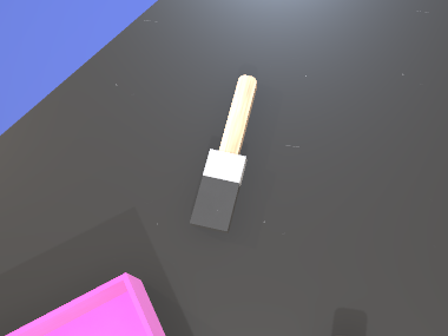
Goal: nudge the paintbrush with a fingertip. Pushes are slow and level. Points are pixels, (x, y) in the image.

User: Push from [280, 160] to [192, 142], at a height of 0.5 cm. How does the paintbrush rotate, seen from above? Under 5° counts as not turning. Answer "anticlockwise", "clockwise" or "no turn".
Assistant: anticlockwise
